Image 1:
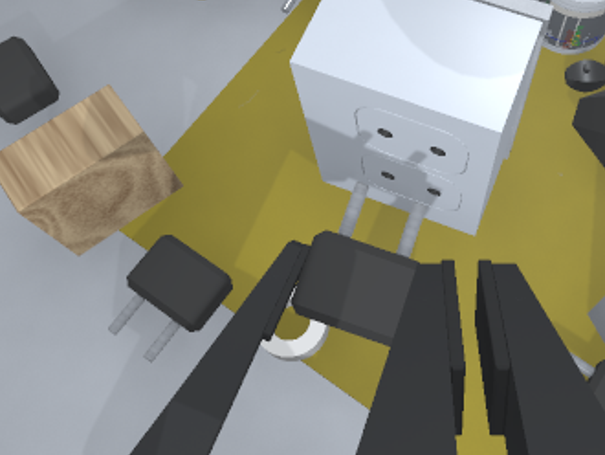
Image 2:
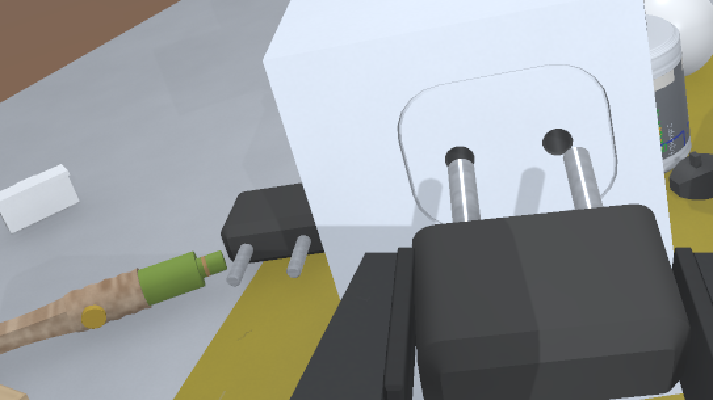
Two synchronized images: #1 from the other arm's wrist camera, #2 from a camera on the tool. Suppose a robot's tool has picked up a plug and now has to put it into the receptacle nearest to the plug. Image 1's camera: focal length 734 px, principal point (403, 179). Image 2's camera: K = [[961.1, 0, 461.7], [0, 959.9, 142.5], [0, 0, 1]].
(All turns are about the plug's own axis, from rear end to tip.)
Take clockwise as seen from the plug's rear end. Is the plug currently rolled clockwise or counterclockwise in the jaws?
counterclockwise
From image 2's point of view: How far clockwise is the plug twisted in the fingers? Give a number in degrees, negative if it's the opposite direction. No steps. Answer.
-4
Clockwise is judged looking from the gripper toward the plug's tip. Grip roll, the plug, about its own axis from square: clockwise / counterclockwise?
counterclockwise
